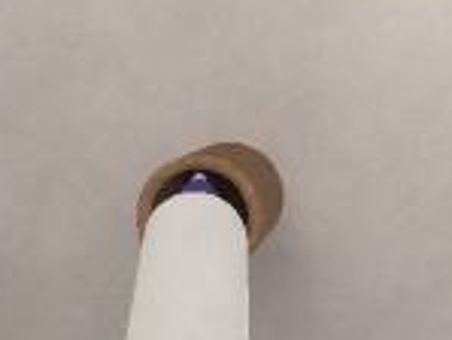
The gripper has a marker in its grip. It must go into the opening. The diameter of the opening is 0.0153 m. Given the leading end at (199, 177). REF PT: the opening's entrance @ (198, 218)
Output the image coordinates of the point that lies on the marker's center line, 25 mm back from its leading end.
(195, 228)
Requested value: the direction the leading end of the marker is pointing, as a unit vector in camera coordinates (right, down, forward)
[0.14, -0.33, 0.93]
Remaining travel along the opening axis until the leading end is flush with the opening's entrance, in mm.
Can't tell exactly from nearly end-on: about 0 to 9 mm. A look from the side would settle it.
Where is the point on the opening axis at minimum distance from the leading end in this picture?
(196, 218)
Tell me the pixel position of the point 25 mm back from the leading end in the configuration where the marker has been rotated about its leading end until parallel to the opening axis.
(173, 190)
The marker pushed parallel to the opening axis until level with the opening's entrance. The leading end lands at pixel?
(200, 176)
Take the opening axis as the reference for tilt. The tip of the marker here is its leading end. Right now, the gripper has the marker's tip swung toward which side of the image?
Left
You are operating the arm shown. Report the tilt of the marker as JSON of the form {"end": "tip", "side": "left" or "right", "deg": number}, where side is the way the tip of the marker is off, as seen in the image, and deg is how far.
{"end": "tip", "side": "left", "deg": 7}
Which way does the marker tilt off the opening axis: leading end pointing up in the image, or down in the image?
up
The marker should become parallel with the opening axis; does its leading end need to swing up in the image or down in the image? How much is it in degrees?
12° down
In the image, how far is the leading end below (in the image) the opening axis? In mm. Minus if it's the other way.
-6.4
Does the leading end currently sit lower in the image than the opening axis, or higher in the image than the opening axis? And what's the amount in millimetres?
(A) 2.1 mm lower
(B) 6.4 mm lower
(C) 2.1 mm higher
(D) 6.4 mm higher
D
